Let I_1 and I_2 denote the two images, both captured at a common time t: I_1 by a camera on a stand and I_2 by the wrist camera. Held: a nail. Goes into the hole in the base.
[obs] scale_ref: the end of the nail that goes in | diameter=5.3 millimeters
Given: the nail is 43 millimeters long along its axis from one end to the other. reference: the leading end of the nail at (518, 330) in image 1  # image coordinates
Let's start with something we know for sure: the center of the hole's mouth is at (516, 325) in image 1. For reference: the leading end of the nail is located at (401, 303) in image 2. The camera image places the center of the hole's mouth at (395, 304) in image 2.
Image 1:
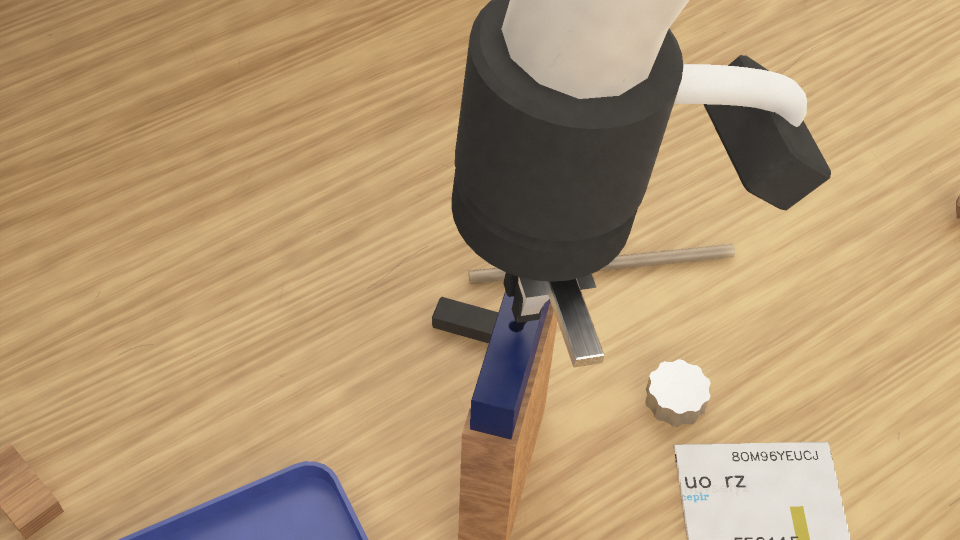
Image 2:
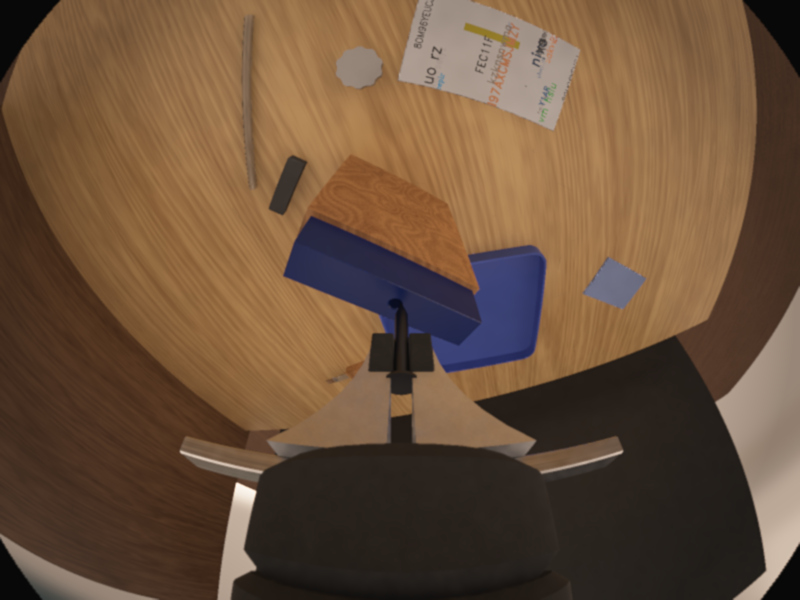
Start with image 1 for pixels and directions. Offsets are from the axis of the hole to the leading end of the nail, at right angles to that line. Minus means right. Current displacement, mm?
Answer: -1.3 mm
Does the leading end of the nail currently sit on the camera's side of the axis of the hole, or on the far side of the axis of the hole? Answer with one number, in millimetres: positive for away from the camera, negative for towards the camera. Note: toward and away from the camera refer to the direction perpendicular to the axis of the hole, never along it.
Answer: -2.4
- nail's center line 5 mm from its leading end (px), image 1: (520, 323)
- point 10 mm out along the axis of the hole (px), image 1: (517, 312)
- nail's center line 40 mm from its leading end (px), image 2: (401, 377)
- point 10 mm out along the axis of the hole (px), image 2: (394, 320)
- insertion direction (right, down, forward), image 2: [0.00, -0.67, 0.74]
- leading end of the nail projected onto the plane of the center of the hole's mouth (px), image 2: (401, 303)
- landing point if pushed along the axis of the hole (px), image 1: (518, 330)
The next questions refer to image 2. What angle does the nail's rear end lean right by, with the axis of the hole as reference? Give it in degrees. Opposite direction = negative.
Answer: -0.2
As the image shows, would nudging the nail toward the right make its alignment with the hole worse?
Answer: Yes
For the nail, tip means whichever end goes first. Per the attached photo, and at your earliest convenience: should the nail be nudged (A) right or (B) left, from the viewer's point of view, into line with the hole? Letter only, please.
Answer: B
